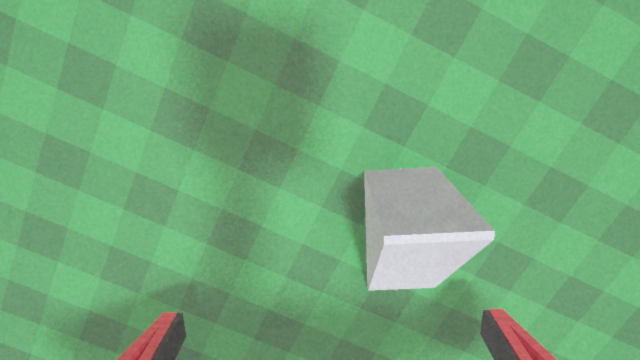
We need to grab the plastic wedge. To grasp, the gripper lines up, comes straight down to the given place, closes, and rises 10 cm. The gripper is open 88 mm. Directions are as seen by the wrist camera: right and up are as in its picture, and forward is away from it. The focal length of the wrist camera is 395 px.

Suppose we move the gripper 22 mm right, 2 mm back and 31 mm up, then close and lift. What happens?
It's held firmly, and lifts cleanly.
